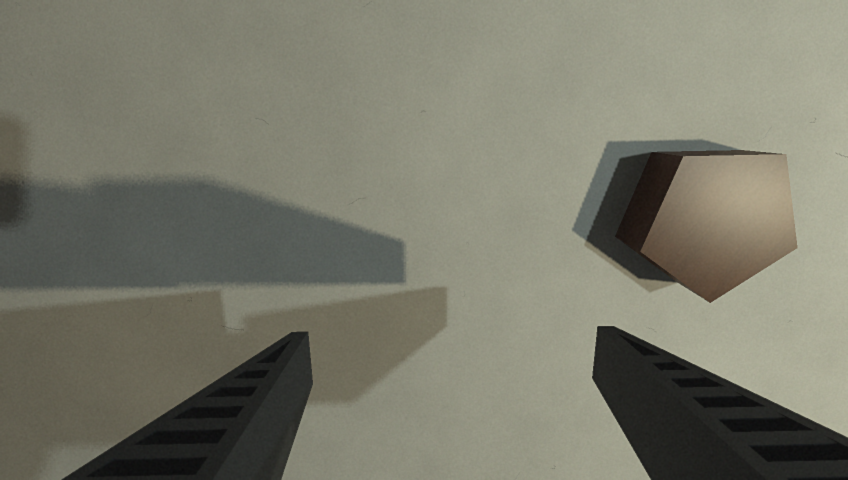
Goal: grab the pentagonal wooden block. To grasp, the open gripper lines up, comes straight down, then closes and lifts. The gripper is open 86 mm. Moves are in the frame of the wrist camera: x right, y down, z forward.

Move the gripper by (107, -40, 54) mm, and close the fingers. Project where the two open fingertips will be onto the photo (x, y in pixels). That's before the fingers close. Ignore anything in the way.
(595, 229) and (795, 225)

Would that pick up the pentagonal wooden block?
Yes.

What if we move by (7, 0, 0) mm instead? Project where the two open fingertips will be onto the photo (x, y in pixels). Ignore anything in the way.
(332, 358) and (616, 352)

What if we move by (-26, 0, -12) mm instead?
(205, 369) and (518, 363)

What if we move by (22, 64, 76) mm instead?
(397, 449) and (578, 445)

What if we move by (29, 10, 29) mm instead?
(410, 363) and (642, 358)

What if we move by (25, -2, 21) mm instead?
(398, 335) and (642, 330)

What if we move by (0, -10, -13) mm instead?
(298, 332) and (613, 326)

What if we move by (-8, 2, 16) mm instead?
(298, 349) and (551, 345)

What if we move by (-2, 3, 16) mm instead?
(318, 353) and (571, 348)
